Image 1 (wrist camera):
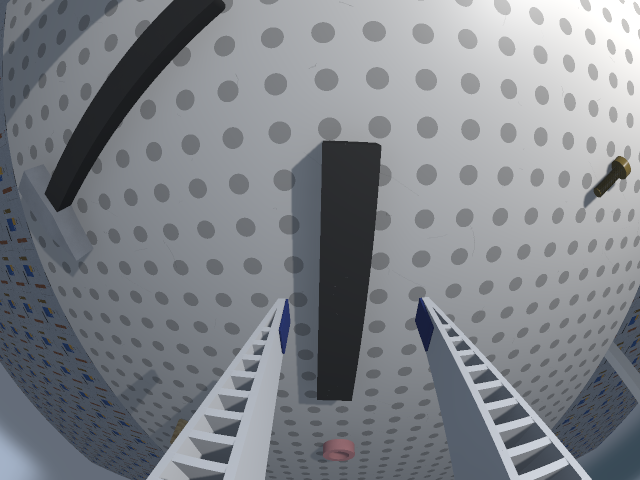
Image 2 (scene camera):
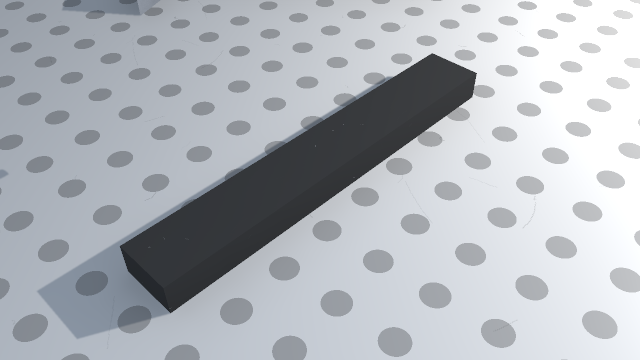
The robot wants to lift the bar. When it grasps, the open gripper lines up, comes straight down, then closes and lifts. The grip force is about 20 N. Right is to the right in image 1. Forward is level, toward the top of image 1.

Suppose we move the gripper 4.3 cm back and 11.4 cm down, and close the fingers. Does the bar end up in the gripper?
Yes

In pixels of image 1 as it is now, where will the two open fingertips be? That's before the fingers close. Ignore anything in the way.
(309, 267) and (374, 267)

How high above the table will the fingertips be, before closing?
0.6 cm
